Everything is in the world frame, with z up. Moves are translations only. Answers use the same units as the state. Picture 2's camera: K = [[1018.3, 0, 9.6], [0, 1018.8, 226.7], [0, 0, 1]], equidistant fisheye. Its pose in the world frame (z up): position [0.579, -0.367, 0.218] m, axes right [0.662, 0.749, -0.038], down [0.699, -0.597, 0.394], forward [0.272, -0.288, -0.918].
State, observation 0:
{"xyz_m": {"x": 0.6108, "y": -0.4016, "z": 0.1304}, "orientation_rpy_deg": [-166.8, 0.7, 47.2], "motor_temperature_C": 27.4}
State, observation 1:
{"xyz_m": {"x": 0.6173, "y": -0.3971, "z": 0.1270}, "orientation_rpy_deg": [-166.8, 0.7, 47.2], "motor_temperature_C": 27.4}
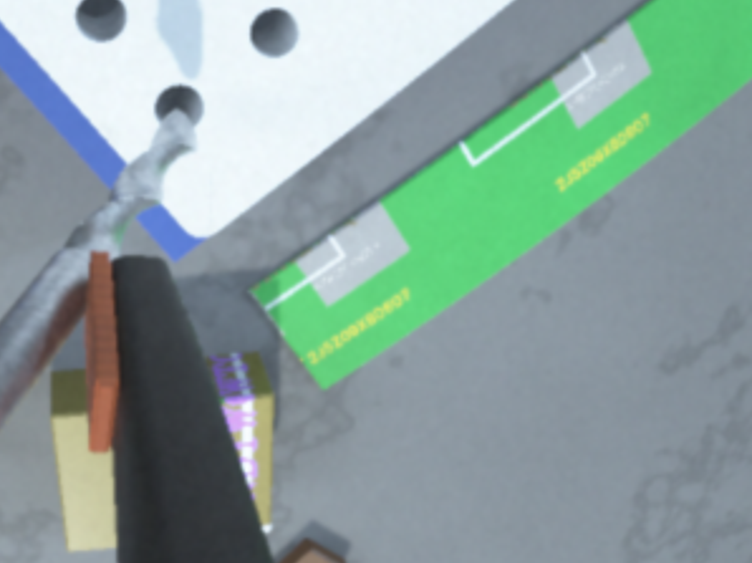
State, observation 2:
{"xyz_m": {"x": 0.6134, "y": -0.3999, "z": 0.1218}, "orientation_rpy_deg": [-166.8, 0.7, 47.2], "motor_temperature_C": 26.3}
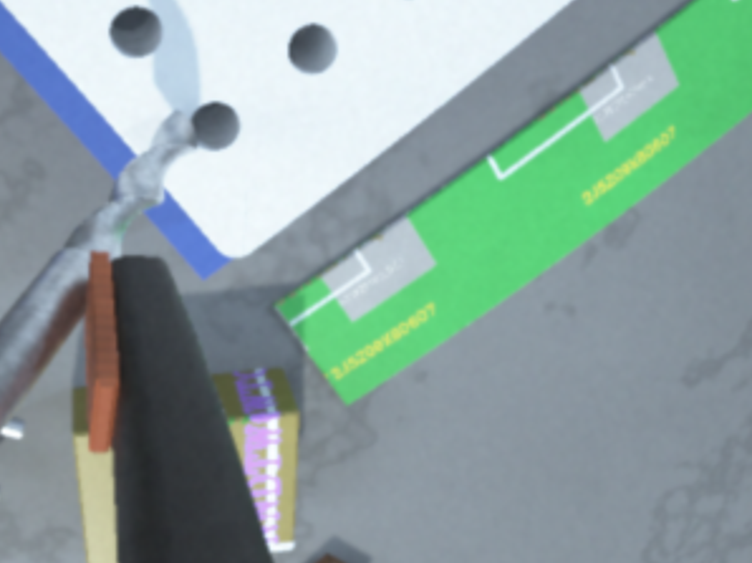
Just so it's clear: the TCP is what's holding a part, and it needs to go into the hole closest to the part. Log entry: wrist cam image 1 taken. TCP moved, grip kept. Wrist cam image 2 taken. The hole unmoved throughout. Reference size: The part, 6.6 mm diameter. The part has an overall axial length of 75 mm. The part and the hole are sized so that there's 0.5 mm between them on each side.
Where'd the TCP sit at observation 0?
{"x": 0.6108, "y": -0.4016, "z": 0.1304}
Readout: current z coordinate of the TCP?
0.1218
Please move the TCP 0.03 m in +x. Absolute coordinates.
{"x": 0.6434, "y": -0.3999, "z": 0.1218}
